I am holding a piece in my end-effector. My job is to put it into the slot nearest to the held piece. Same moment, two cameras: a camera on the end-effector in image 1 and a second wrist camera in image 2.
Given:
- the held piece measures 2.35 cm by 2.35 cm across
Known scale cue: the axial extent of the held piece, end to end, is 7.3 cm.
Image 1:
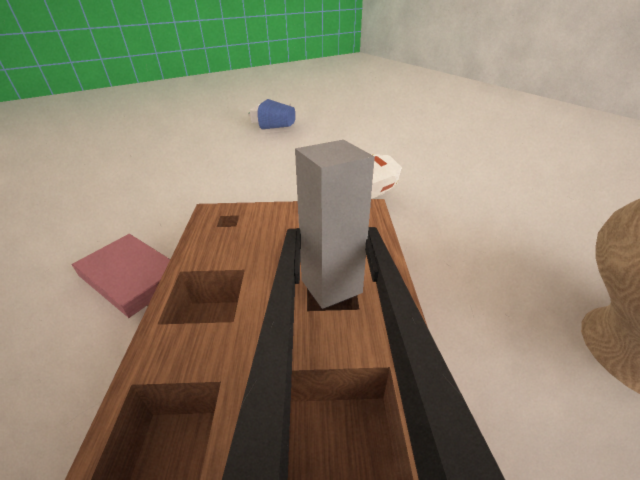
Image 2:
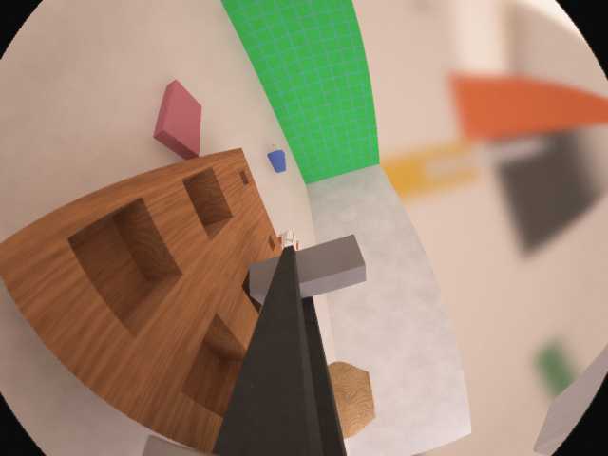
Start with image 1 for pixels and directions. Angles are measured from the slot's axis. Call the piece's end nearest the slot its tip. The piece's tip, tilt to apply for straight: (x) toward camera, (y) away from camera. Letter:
y
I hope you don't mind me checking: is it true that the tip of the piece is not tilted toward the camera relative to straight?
No
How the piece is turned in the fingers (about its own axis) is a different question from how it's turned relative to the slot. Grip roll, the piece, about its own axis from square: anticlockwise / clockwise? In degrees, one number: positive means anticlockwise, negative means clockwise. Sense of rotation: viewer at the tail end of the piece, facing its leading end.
26
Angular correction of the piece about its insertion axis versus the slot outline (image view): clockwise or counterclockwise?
clockwise
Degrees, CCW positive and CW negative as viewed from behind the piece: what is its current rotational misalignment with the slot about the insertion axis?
26°
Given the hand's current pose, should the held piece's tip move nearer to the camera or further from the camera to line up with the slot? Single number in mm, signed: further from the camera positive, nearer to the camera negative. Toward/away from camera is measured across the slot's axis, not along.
-2.1
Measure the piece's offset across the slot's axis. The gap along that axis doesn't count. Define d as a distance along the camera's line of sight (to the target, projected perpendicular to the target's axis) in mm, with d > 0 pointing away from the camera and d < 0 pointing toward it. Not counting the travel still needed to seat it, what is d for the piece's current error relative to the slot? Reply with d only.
2.1
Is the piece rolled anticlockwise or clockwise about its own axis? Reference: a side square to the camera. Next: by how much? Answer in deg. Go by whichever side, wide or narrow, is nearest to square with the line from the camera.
30 degrees anticlockwise
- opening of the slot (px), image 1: [331, 290]
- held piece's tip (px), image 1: [331, 286]
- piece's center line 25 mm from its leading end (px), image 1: [332, 247]
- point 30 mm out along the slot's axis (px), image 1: [332, 246]
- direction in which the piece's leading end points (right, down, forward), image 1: [0.01, 0.82, 0.57]
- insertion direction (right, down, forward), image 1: [0.01, 0.78, 0.62]
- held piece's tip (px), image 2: [257, 286]
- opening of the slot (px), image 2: [255, 288]
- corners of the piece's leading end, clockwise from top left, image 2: [249, 264], [263, 278], [265, 307], [249, 295]
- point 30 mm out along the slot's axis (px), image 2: [295, 280]
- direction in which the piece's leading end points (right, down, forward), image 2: [-0.95, 0.29, 0.12]
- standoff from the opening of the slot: 1.2 mm
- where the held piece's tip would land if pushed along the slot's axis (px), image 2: [255, 286]
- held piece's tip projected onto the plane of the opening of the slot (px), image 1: [331, 288]
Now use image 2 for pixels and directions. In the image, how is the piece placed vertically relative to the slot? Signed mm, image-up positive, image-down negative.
+1.3 mm
